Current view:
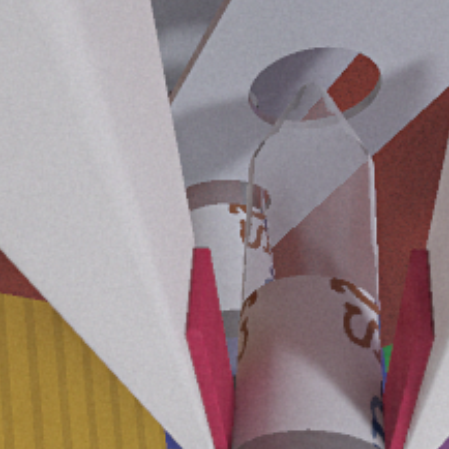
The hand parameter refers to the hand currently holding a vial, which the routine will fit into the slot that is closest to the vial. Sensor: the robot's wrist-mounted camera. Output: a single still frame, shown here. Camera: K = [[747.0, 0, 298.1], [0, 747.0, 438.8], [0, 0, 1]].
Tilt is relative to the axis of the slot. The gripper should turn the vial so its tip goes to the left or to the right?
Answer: So the tip goes to the left.
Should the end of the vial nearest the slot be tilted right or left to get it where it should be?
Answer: left
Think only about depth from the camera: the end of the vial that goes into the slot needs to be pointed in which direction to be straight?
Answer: Toward the camera
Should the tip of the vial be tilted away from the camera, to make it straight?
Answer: No
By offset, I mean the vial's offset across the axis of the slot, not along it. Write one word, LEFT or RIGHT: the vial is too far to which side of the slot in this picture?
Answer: LEFT
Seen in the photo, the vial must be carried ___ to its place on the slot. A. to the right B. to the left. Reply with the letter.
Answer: A
